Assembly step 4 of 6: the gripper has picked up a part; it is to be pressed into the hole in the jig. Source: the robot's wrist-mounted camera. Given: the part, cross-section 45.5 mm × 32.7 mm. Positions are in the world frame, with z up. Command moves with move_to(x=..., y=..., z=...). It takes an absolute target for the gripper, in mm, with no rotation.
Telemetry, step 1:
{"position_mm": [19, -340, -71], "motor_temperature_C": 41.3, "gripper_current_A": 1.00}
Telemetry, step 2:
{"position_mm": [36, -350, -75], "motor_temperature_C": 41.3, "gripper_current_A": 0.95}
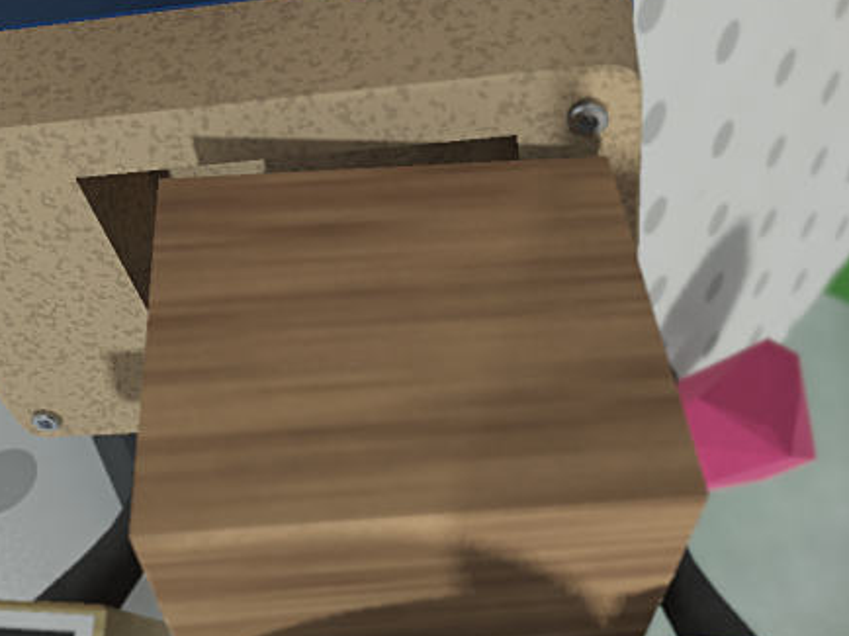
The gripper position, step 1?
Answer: [19, -340, -71]
